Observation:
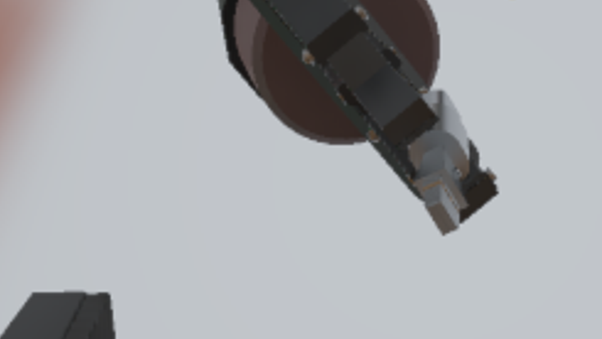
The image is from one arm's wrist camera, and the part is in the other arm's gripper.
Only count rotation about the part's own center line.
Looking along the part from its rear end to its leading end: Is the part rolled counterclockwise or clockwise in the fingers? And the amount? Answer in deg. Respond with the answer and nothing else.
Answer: Counterclockwise, 8.4°
